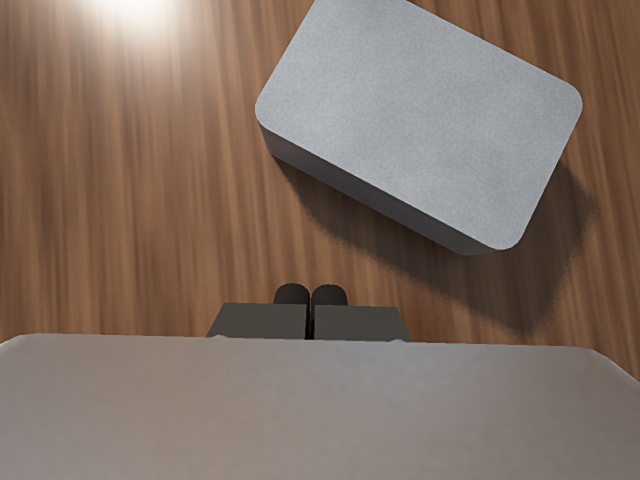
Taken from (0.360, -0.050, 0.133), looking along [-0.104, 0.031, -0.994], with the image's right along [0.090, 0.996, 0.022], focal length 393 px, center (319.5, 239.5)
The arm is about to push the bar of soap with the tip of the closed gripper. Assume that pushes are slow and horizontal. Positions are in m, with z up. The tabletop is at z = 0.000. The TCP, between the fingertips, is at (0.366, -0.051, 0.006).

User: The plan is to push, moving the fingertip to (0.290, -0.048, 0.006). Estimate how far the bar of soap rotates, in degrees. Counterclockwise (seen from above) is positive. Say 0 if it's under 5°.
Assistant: -36

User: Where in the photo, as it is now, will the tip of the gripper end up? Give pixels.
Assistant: (299, 74)

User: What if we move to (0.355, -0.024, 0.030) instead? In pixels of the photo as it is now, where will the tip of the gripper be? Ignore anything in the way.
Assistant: (408, 252)

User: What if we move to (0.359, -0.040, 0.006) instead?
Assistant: (342, 275)

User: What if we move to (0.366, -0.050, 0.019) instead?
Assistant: (313, 299)
